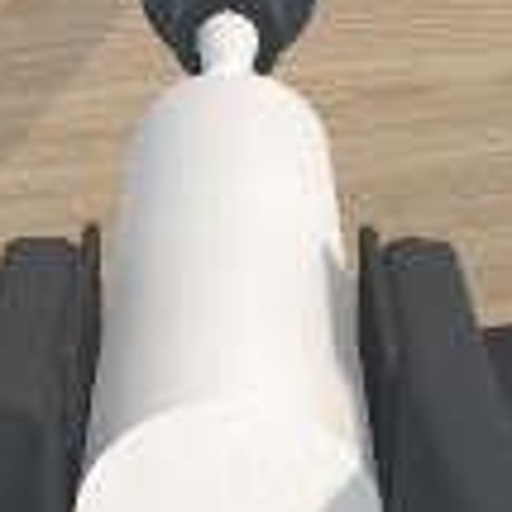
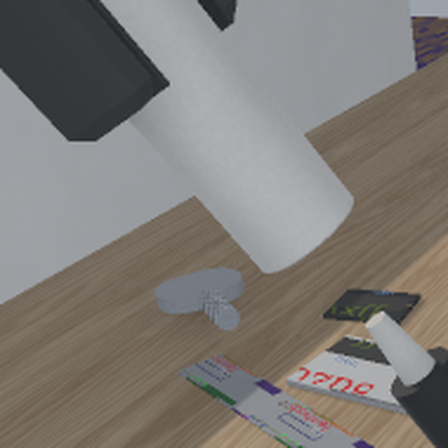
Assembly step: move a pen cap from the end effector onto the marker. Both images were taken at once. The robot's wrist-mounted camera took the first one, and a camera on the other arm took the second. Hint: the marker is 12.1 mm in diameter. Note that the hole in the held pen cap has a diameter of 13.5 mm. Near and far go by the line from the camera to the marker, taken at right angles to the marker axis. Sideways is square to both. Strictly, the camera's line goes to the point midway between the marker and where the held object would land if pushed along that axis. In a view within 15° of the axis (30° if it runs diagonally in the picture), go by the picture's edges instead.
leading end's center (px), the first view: [229, 160]
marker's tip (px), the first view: [227, 82]
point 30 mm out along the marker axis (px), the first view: [226, 238]
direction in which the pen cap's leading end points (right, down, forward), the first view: [0.01, -0.41, 0.91]
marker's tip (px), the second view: [375, 319]
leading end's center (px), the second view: [309, 235]
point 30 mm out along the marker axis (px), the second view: [236, 155]
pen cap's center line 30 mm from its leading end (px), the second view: [155, 52]
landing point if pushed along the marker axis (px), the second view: [378, 317]
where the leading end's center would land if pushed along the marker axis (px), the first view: [230, 87]
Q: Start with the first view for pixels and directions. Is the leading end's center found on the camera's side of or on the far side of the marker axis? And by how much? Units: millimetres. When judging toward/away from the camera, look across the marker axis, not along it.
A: far side, 0.5 mm
